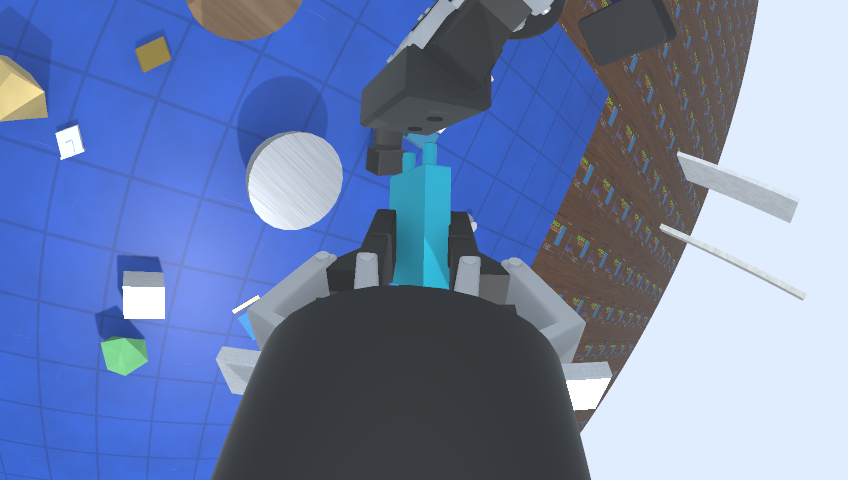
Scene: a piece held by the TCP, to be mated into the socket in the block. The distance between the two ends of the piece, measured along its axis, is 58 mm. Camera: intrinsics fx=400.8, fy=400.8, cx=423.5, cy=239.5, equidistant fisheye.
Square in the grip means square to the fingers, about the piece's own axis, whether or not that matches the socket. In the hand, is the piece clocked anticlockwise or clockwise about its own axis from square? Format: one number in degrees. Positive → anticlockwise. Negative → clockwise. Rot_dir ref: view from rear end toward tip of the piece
-29
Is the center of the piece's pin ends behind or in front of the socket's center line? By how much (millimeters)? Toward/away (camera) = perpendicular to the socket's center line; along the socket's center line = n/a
Behind, 4.5 mm
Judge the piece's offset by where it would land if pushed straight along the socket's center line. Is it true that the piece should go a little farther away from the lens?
No
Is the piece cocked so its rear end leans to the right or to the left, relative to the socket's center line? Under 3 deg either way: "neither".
neither
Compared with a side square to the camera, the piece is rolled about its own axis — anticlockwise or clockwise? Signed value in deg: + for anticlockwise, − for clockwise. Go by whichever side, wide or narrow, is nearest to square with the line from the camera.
-28
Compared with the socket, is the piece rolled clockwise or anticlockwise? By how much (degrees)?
Clockwise, 2 deg
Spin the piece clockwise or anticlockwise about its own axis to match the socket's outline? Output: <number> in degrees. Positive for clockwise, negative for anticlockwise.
-2
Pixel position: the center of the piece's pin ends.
[419, 148]
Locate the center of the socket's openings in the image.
[424, 124]
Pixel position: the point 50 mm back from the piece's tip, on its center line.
[416, 267]
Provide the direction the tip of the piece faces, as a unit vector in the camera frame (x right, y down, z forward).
[0.02, -1.00, 0.03]
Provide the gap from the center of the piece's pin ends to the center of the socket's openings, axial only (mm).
9.5 mm
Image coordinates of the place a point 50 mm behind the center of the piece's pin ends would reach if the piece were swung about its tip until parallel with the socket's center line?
[415, 267]
